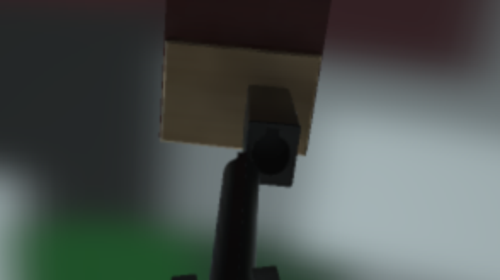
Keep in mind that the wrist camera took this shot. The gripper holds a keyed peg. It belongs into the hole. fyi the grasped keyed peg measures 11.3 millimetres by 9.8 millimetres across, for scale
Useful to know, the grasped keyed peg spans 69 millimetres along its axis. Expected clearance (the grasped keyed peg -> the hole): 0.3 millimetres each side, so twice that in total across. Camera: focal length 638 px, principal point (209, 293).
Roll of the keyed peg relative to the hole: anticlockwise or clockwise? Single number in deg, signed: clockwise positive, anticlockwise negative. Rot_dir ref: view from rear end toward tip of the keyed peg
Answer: -4
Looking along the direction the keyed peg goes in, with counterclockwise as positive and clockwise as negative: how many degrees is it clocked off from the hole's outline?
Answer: 4°
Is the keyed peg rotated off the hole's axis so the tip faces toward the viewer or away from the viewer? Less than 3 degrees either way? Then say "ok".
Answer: Toward
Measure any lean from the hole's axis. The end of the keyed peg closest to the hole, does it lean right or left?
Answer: It leans right.
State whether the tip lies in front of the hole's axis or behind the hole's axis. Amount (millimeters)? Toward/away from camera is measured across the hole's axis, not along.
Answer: 4 mm behind
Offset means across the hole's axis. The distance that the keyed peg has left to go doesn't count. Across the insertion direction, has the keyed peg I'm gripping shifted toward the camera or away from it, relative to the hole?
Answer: It has shifted away from the camera.
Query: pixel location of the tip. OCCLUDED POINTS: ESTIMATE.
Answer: (241, 174)
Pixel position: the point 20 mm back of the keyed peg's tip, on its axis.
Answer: (237, 212)
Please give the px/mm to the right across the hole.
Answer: 3.7
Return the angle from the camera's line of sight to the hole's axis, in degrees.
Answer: 16
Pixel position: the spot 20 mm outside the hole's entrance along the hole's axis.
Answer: (273, 177)
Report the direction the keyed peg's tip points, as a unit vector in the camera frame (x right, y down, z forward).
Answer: [0.08, -0.62, 0.78]
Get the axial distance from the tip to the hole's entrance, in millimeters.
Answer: 5
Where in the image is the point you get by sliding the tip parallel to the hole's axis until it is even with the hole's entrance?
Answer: (241, 169)
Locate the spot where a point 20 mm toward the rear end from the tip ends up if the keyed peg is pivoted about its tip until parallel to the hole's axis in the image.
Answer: (240, 199)
